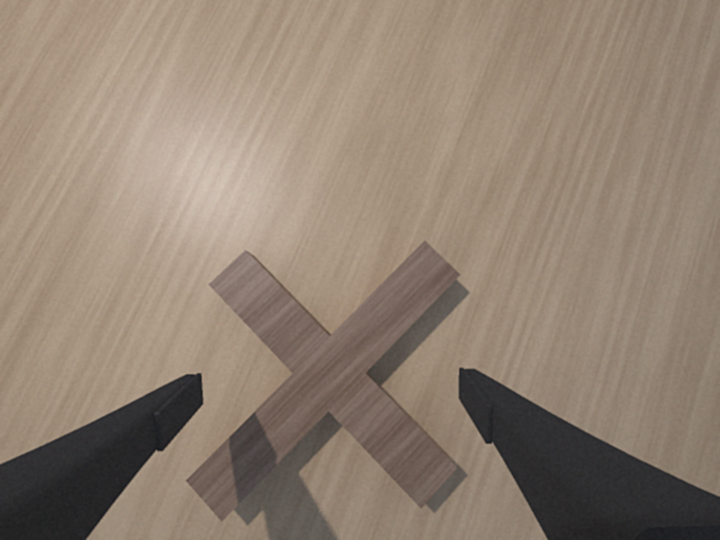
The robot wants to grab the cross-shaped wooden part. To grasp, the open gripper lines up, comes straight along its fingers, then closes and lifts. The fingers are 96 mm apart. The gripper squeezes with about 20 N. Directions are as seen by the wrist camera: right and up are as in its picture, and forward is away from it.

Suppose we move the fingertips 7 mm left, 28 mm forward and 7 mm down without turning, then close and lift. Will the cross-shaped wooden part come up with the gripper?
Yes.

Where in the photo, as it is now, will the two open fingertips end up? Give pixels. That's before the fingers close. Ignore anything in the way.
(215, 383) and (426, 379)

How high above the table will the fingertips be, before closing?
5 mm

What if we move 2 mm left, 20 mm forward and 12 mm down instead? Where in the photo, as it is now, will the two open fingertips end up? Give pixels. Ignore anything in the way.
(218, 401) and (441, 396)
